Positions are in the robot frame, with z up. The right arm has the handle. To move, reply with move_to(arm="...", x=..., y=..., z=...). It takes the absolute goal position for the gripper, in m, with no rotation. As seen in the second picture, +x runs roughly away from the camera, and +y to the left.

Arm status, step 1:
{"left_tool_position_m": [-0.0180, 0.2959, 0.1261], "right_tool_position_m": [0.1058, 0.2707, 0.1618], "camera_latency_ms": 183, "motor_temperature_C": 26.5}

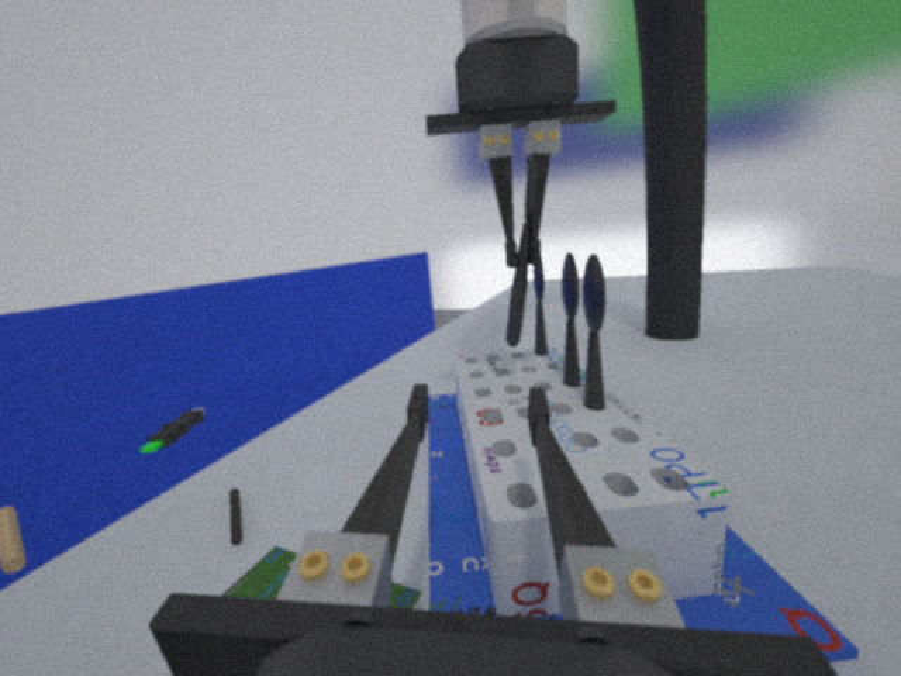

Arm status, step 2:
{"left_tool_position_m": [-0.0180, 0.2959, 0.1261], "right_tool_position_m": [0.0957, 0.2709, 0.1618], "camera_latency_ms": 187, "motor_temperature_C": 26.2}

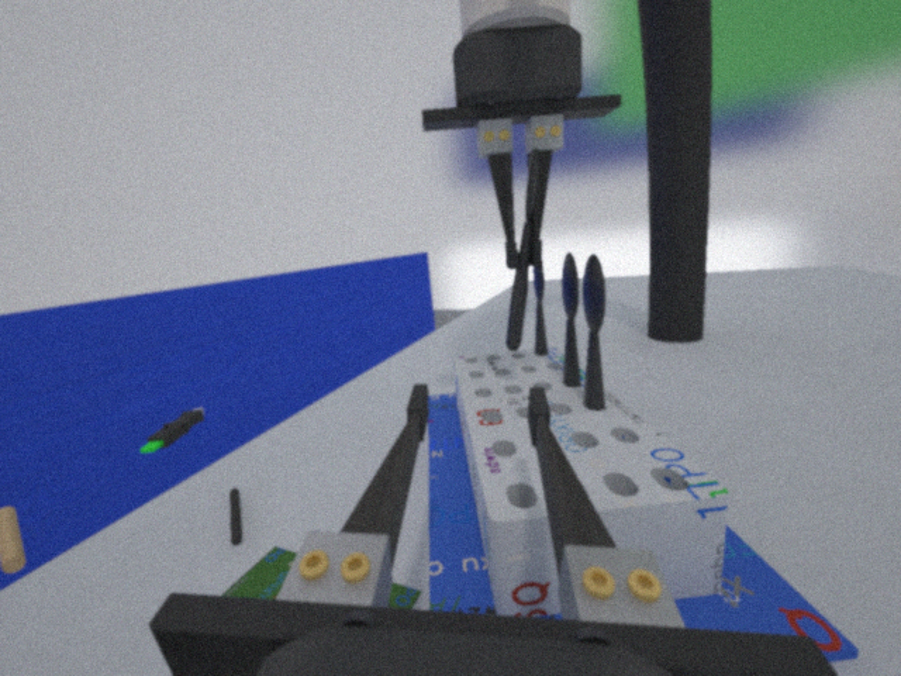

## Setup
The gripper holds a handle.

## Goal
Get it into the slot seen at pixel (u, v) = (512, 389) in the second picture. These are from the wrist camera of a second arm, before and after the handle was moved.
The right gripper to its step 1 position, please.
move_to(arm="right", x=0.1058, y=0.2707, z=0.1618)
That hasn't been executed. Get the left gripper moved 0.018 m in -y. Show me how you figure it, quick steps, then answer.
Now at [-0.0180, 0.2959, 0.1261]
Move by [0.0000, -0.0180, 0.0000]
x: -0.0180 + 0.0000 = -0.0180
y: 0.2959 - 0.0180 = 0.2779
z: 0.1261 + 0.0000 = 0.1261
Answer: move_to(arm="left", x=-0.0180, y=0.2779, z=0.1261)
